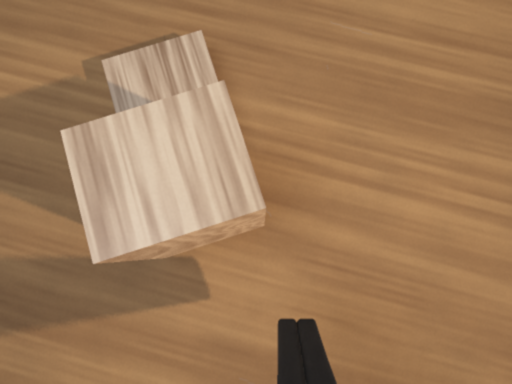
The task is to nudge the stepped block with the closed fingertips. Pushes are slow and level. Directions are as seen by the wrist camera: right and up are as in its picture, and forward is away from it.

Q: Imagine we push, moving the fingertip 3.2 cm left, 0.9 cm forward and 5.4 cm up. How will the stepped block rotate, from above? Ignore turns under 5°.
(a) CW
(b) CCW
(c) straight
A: b
